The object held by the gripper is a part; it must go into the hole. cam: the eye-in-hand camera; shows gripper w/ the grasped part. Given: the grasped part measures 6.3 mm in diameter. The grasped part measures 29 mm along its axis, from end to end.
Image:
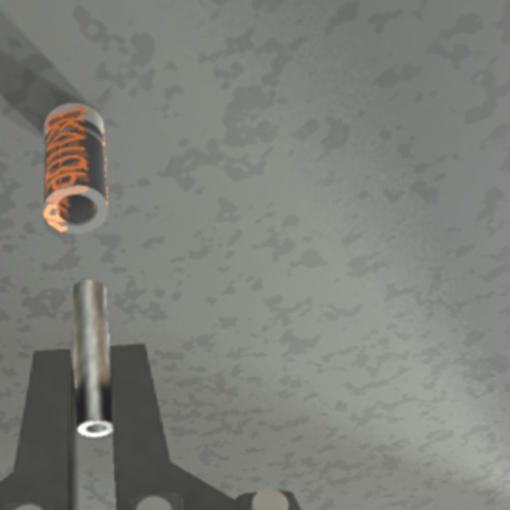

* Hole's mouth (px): (76, 210)
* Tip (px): (88, 289)
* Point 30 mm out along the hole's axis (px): (78, 329)
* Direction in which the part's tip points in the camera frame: [-0.06, -0.86, 0.50]
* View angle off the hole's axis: 42.8°
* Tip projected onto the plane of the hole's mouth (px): (86, 222)

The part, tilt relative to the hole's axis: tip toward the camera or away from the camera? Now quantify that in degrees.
Toward, 6.4°

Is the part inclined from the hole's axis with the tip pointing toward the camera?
Yes

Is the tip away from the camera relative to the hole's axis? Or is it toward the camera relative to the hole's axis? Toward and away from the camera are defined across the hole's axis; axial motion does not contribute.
Away

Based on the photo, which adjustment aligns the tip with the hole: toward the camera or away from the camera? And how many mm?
Toward, 3.3 mm
